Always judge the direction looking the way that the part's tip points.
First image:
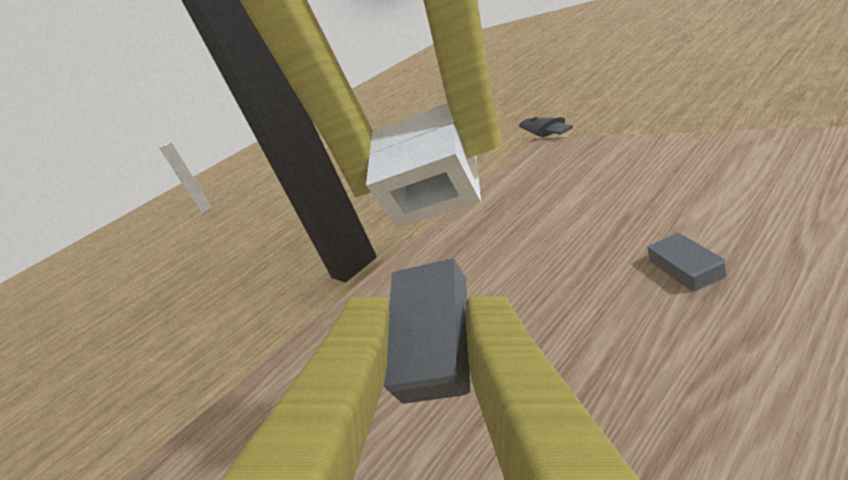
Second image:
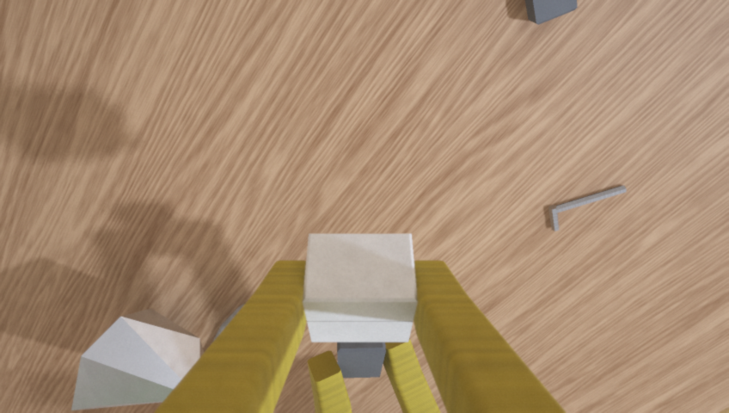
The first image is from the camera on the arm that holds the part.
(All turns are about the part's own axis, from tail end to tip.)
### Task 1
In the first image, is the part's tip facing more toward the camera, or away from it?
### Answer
away

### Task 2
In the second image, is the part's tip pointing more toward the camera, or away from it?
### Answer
toward

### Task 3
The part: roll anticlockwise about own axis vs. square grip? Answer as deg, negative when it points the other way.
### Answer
22

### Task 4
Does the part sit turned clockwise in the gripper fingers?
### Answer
no
